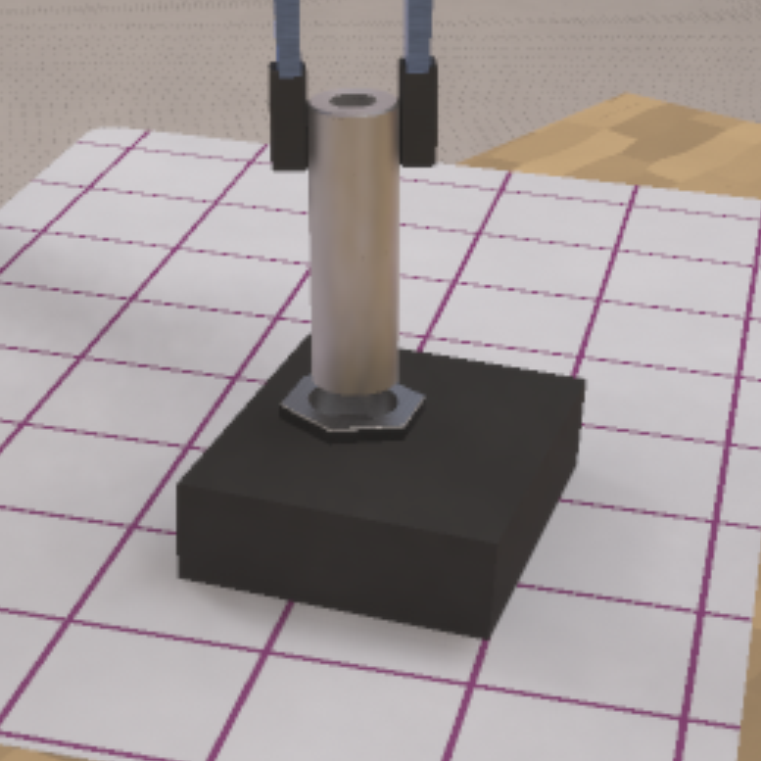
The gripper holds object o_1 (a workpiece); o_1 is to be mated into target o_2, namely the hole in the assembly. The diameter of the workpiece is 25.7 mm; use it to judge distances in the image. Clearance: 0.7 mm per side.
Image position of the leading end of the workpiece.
(355,377)
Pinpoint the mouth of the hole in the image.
(353,399)
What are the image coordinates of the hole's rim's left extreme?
(307,397)
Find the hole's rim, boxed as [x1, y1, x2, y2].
[307, 380, 398, 419]
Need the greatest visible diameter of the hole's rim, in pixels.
90 px
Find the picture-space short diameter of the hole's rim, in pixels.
38 px
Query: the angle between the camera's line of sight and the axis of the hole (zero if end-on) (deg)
65°
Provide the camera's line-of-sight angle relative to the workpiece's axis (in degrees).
66°
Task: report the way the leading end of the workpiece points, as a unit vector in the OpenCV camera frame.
[0.01, 0.85, 0.53]
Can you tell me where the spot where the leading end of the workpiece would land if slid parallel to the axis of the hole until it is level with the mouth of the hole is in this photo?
(354,400)
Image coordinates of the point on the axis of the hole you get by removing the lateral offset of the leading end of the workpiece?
(354,376)
